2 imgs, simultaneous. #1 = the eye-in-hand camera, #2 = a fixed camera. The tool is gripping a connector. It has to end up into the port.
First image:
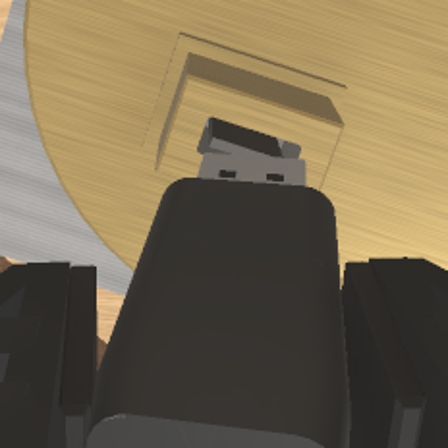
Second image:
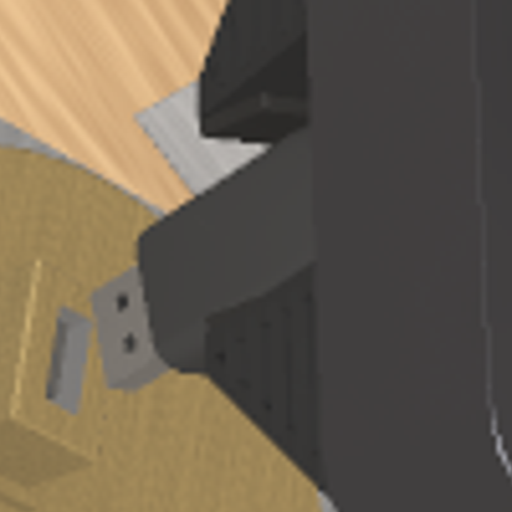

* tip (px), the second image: [111, 343]
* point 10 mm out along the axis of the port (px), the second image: [125, 337]
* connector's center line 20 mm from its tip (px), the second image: [217, 276]

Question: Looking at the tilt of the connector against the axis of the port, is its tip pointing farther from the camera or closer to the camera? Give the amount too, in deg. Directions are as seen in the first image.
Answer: 2° closer
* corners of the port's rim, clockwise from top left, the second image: [60, 303], [92, 320], [77, 416], [44, 398]

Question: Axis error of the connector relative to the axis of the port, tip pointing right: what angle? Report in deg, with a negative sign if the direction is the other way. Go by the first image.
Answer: 8

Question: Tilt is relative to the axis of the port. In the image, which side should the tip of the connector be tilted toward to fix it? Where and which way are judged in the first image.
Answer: Left

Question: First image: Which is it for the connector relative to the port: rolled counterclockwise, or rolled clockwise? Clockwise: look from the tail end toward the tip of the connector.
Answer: counterclockwise

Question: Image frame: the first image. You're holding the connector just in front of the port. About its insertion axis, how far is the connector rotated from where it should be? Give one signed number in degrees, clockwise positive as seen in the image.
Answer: -17°
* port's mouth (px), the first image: [248, 149]
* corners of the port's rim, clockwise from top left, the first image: [208, 115], [302, 146], [289, 182], [195, 152]
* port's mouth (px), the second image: [68, 359]
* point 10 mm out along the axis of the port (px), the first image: [254, 178]
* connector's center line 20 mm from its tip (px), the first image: [241, 262]
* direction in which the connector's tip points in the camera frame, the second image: [-0.62, 0.39, 0.69]
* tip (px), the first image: [253, 172]
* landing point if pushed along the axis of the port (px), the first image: [249, 150]
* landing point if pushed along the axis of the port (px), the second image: [67, 360]

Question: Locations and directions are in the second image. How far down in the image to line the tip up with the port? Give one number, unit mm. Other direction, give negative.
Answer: -0.1
